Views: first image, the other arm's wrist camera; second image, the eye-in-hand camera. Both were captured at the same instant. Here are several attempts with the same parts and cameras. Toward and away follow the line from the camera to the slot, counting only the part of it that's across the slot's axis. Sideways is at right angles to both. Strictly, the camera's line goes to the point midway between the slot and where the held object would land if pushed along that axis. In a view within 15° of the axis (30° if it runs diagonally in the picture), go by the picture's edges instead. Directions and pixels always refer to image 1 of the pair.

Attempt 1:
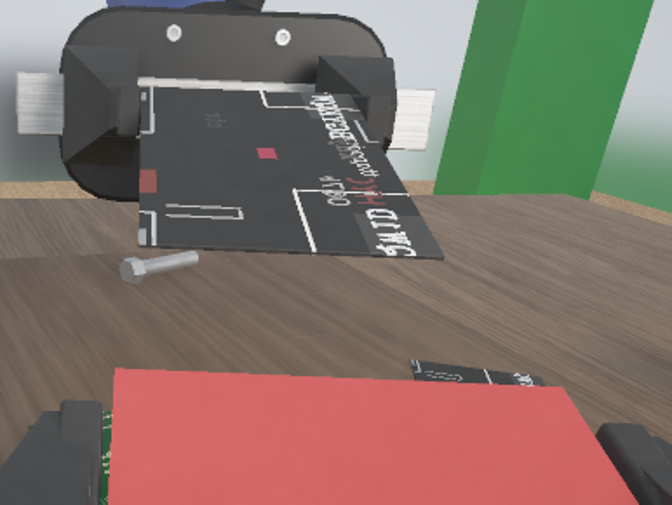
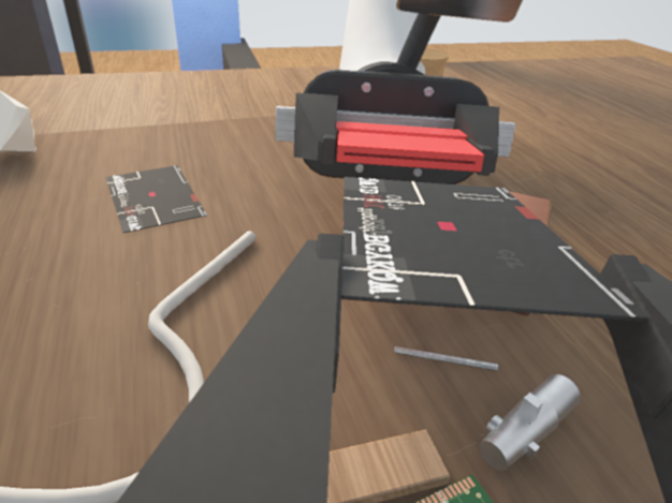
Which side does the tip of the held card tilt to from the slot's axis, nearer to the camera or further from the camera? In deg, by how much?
0°

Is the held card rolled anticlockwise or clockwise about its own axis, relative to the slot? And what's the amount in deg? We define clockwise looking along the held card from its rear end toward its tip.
0°

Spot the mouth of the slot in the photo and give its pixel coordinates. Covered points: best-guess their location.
[333, 397]

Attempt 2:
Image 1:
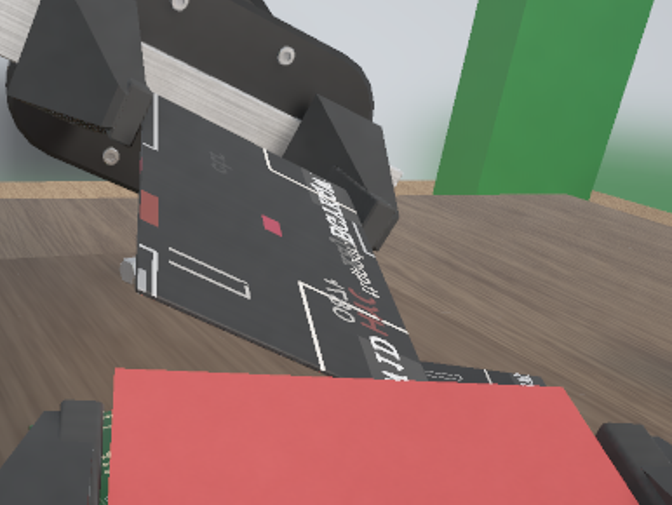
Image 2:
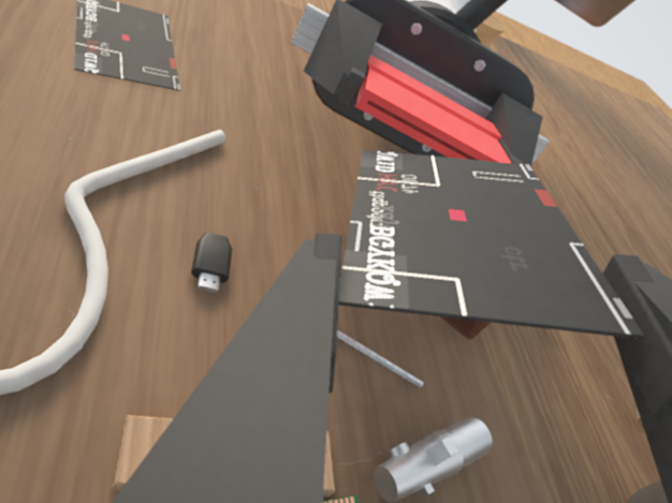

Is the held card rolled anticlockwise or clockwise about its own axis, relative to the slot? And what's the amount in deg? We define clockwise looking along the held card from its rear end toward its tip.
24° anticlockwise

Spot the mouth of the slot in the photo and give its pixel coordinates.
[333, 397]

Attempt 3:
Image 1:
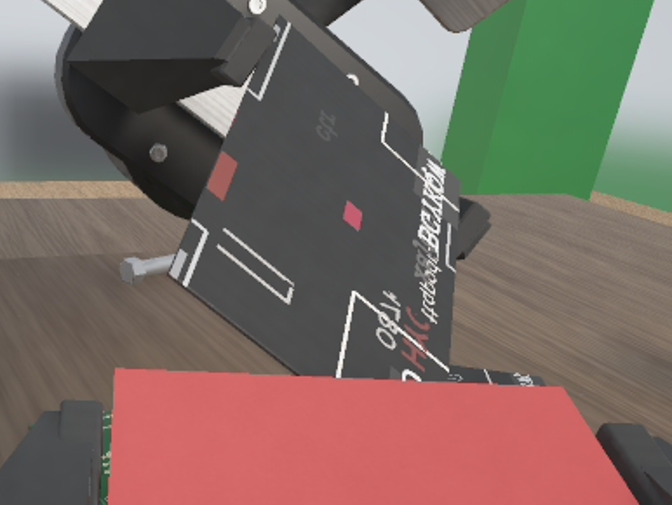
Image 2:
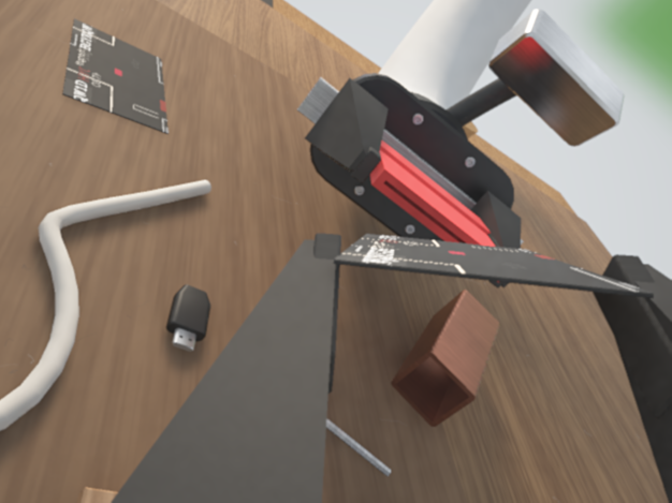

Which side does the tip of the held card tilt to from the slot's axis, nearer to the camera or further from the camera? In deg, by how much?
3° further

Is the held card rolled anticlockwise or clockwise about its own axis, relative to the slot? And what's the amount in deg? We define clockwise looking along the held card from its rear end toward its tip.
34° anticlockwise

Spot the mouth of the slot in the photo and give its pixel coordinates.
[333, 397]

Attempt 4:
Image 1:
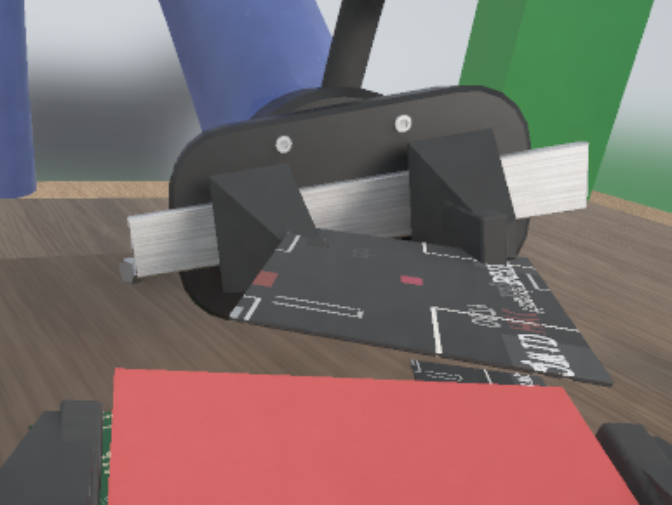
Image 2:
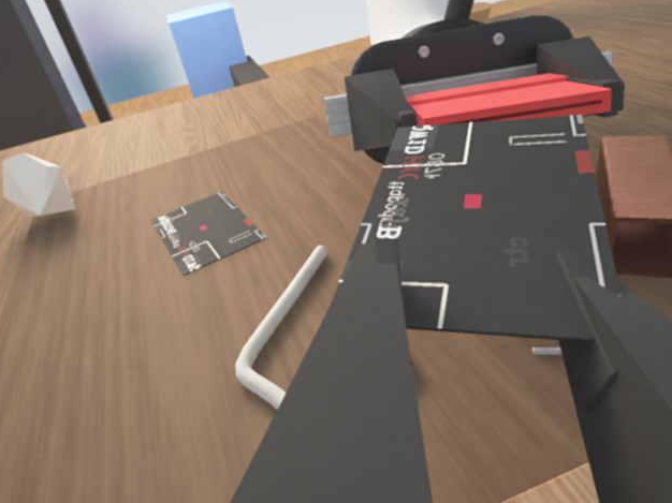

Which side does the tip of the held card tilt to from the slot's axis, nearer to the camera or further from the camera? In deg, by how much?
22° nearer

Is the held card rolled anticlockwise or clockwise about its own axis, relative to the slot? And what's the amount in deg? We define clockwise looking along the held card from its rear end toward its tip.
0°

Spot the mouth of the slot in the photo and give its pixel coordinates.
[333, 397]

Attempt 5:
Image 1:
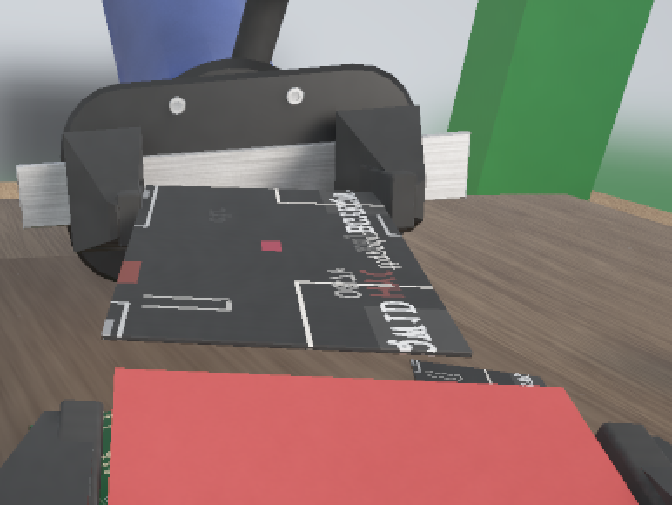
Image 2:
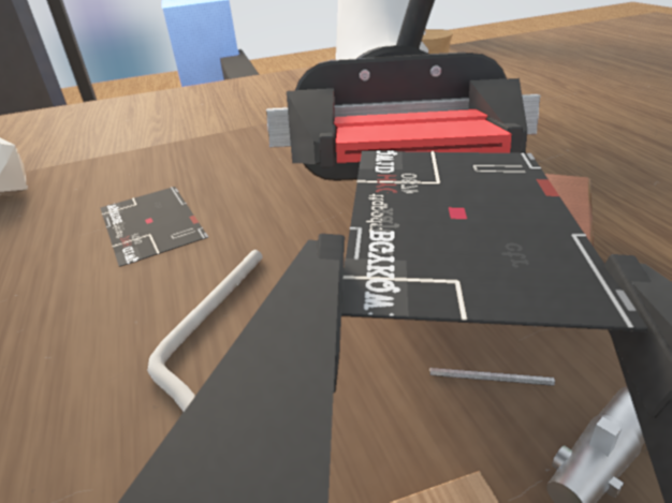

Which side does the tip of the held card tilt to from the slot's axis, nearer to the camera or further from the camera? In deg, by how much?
10° nearer

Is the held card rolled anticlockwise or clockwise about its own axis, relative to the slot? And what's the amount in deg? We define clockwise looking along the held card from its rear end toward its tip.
2° clockwise

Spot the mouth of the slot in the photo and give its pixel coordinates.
[333, 397]

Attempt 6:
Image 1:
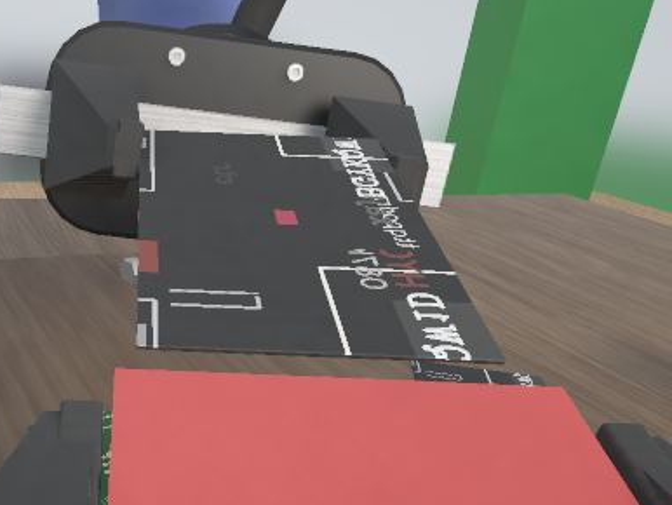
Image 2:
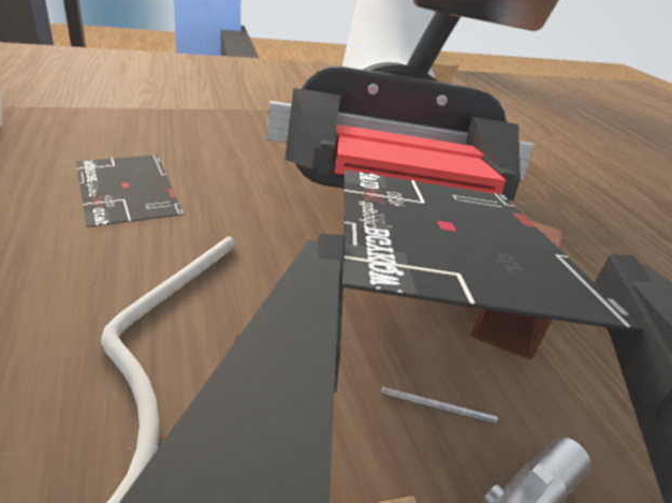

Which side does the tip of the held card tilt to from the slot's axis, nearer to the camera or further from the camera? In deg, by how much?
0°

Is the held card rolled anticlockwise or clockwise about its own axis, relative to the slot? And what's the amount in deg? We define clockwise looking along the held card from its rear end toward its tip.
0°

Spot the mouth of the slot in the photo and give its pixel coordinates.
[333, 397]
